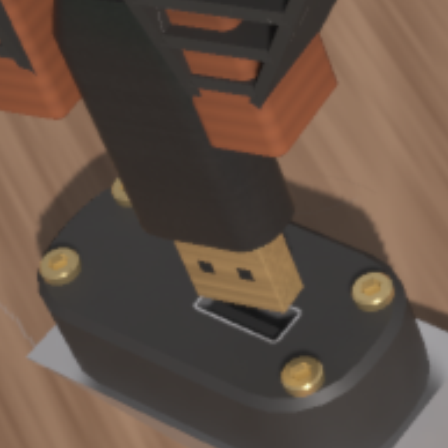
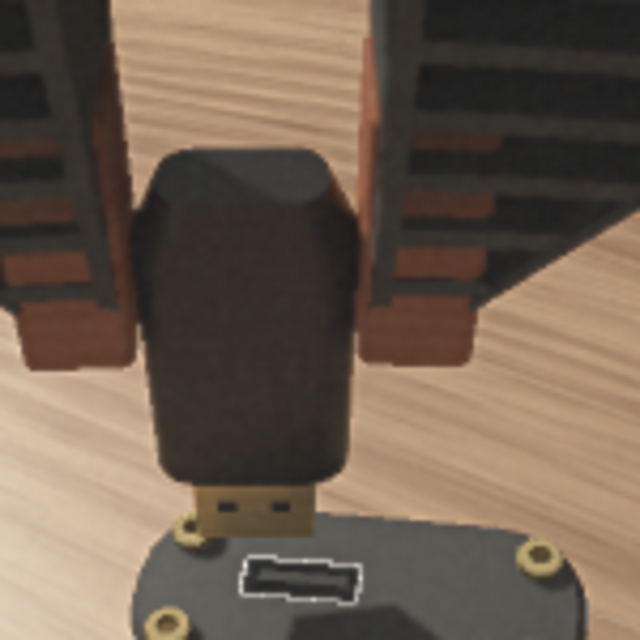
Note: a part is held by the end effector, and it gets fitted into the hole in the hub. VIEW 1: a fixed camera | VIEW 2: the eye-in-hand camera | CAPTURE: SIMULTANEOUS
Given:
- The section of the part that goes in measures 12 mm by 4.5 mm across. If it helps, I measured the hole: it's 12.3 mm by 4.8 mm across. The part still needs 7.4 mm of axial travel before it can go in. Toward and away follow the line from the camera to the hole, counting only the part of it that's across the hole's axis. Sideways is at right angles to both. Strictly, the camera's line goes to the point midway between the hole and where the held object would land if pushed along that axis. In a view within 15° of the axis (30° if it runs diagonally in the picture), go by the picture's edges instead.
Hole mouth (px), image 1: (247, 309)
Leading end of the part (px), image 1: (251, 291)
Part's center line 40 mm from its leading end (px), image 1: (135, 24)
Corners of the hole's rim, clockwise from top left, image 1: (220, 277), (300, 312), (275, 342), (195, 306)
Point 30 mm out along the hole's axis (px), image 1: (171, 140)
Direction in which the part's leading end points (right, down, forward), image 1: [0.18, 0.73, 0.66]
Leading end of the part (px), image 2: (256, 521)
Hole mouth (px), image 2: (300, 579)
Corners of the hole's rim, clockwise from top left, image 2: (248, 558), (360, 567), (354, 602), (240, 592)
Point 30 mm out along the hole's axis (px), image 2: (275, 374)
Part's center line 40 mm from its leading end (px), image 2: (244, 234)
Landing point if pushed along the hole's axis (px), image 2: (263, 566)
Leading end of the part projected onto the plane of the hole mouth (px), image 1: (268, 330)
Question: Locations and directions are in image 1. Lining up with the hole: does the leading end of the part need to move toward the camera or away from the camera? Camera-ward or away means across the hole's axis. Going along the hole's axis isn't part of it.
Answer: Away
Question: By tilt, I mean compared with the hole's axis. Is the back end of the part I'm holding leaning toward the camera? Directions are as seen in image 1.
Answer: No.
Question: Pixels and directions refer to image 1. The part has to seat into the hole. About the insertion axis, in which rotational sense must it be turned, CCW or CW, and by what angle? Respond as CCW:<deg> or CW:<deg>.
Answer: CW:9
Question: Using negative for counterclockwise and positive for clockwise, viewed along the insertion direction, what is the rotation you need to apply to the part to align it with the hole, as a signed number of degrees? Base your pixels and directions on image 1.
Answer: +9°
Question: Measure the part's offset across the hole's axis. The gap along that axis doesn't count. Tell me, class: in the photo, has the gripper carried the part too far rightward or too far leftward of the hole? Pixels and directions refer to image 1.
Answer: It has carried it too far rightward.
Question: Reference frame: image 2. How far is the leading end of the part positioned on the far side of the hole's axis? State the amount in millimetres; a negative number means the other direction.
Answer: +2.6
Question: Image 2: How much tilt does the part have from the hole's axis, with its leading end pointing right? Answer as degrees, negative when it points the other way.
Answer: -4
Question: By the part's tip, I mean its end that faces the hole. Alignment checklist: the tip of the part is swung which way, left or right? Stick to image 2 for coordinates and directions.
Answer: left
